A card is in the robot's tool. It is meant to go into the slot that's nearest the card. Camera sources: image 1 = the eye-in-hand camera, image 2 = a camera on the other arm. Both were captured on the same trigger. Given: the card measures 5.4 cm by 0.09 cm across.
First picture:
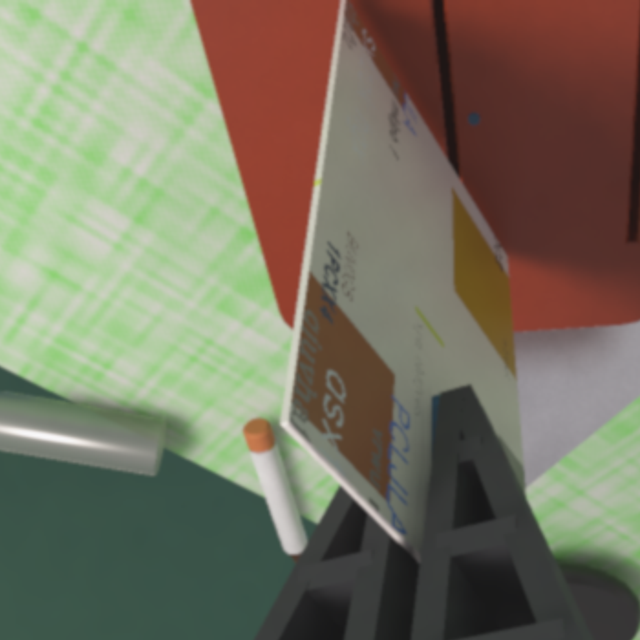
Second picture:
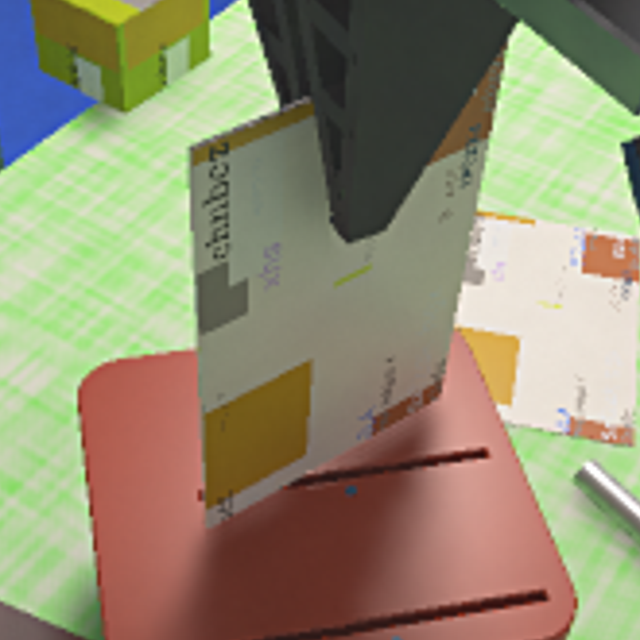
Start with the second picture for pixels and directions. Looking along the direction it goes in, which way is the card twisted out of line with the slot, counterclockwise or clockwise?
It's twisted 24° counterclockwise out of line.

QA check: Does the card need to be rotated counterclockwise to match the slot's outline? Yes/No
No

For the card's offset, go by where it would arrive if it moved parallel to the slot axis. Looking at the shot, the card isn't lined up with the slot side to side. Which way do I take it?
Right

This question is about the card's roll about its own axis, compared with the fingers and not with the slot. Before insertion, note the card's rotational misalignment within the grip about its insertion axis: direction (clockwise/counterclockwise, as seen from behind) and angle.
Counterclockwise, 7°

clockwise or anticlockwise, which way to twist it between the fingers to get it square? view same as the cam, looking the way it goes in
clockwise

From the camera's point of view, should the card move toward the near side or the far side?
Toward the near side.

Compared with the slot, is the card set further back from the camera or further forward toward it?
Further back

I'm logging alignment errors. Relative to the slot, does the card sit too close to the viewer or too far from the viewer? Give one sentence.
It sits too far from the viewer.
